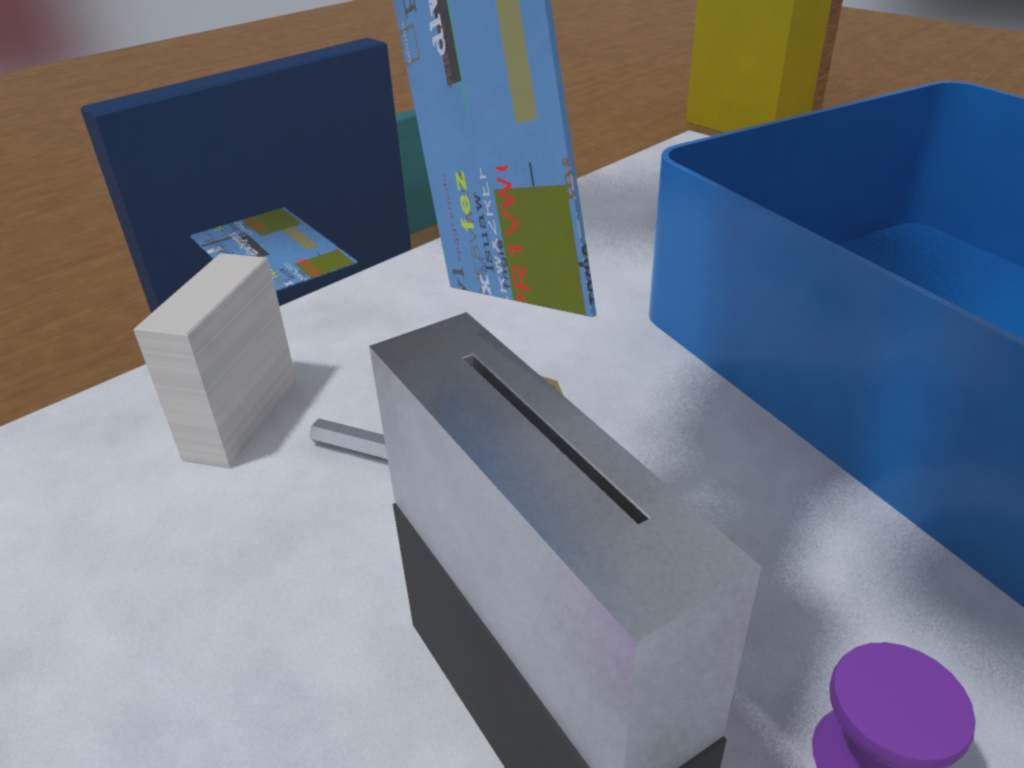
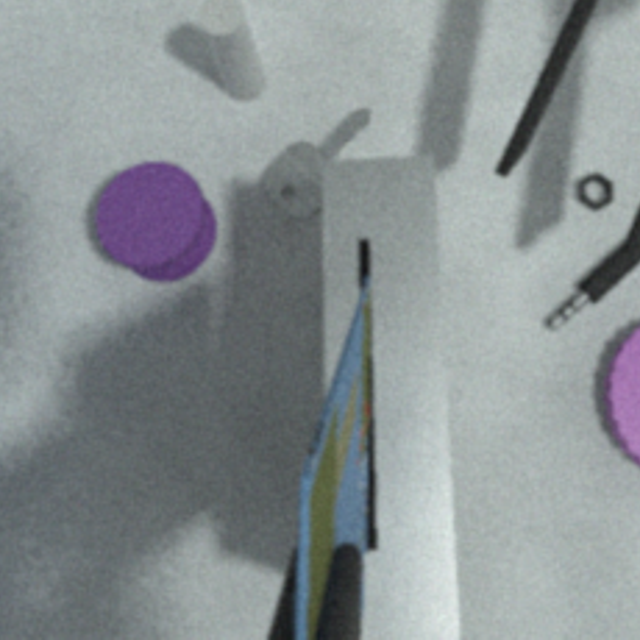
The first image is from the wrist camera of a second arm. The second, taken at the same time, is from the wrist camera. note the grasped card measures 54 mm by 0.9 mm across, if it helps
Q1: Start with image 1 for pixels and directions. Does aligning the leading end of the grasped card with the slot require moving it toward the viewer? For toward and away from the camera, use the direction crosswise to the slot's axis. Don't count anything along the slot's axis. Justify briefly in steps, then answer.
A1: Lower end at (511, 299), slot at (544, 427)
Gap along the axis ≈ 21.6 mm
Pushed straight in, it lands at (515, 399)
Its miss has a component of 28.9 px away from the viewer
Scale that way ≈ 3.39 px/mm
Offset = 28.9 / 3.39 = 8.5 mm
Answer: yes
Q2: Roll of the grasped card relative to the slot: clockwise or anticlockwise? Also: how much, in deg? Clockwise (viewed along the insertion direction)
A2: clockwise, 4°
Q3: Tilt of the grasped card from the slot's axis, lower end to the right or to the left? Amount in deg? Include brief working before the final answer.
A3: Lower end at (511, 299)
30 mm back along its center line: (479, 119)
If it were straight, that would be at (504, 126)
The difference has a component of 27.5 px to the left
At about 6.4 px/mm, that's 27.5 / 6.4 = 4.3 mm
Its rear end leans asin(4.3 / 30) = 8° that way, so its lower end points to the right
Answer: right, 8°
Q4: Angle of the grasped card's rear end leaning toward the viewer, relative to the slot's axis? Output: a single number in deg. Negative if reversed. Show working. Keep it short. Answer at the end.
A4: If it were straight, the grasped card would be seen about 60° from end-on
It's seen about 79° from end-on
Its rear end leans 79 - 60 = 19° away from the viewer, so its lower end points toward the viewer
Answer: -19
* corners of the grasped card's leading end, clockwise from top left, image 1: (452, 288), (457, 287), (591, 315), (586, 316)
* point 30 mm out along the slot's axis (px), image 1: (542, 280)
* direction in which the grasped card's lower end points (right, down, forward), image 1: [0.17, 0.94, 0.28]
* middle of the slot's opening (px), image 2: (367, 385)
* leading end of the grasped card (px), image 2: (365, 439)
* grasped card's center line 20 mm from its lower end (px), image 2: (355, 488)
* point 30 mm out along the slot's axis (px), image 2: (363, 371)
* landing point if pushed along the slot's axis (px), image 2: (367, 442)
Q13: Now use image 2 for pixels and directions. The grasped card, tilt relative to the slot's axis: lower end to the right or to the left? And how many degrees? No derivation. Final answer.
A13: right, 2°
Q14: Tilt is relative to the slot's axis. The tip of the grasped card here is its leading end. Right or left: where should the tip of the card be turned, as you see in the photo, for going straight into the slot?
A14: left
